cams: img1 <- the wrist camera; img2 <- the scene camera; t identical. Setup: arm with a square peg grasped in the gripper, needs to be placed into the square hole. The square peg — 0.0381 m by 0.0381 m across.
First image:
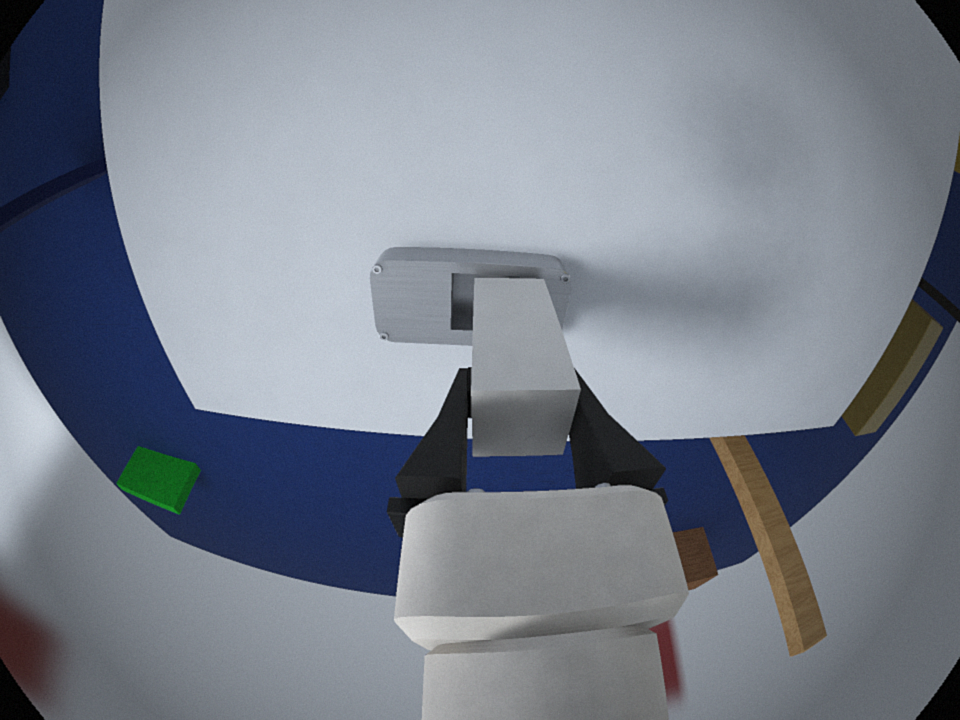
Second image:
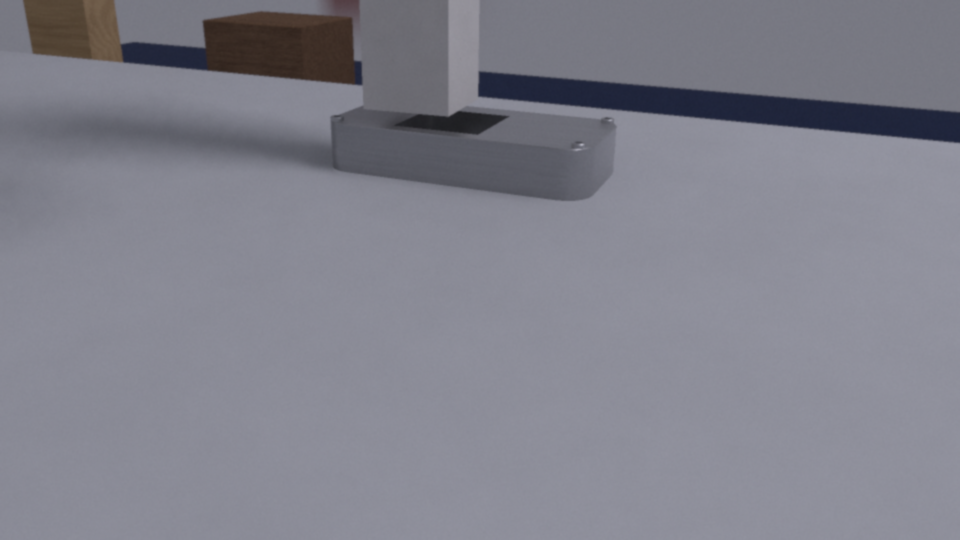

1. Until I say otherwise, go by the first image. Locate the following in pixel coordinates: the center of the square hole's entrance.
(483, 304)

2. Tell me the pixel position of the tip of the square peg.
(508, 308)

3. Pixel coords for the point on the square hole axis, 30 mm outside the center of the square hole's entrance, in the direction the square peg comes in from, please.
(484, 332)

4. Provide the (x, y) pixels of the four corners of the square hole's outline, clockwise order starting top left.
(451, 272), (519, 276), (512, 332), (450, 329)

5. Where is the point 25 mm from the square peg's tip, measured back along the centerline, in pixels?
(511, 332)

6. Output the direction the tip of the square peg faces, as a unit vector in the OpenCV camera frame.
[0.00, -0.62, 0.78]

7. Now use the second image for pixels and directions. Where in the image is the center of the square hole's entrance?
(453, 120)

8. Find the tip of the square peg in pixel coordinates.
(422, 103)

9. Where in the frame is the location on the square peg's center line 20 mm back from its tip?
(422, 56)

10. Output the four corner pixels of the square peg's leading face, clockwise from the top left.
(363, 108), (399, 92), (478, 99), (448, 116)

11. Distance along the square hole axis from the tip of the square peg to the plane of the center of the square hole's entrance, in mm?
6 mm

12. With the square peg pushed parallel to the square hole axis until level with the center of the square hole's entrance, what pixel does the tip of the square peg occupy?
(422, 118)

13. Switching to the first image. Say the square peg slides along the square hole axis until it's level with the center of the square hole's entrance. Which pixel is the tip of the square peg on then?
(507, 302)

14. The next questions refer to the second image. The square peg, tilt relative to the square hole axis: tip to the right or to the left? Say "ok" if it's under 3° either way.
ok

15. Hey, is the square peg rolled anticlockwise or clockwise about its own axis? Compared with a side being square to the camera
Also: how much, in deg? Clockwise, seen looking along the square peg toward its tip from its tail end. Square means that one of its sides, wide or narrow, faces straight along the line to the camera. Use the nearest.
22.0° clockwise

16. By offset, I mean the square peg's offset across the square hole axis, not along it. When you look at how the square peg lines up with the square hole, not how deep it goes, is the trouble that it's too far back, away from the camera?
Yes

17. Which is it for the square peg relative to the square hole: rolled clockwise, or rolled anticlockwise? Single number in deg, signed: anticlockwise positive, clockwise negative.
3.4

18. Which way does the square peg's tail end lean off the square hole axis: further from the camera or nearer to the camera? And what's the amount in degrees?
0.0°

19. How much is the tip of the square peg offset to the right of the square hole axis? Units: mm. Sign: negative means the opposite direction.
-13

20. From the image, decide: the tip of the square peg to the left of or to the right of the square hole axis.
left
